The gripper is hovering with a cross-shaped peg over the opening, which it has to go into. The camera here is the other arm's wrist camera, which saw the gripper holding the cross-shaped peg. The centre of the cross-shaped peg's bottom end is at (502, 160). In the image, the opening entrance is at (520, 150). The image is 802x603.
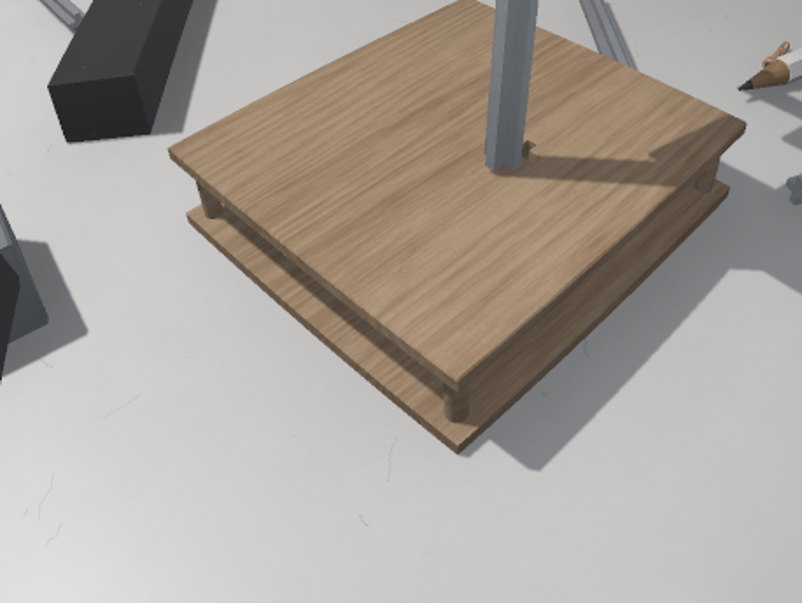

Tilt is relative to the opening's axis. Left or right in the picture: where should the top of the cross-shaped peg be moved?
Left

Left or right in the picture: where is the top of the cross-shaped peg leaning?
Right

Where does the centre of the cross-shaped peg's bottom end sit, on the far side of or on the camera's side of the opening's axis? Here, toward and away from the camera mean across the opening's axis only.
Camera's side

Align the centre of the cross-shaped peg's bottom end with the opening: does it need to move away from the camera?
Yes

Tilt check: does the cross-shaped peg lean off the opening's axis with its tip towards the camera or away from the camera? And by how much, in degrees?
0 degrees

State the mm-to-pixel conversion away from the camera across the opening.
2.6

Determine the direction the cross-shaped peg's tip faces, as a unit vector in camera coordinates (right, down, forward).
[-0.03, 0.75, 0.66]

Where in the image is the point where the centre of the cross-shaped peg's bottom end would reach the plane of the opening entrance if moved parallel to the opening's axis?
(501, 165)

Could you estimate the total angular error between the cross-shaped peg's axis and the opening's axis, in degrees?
3 degrees
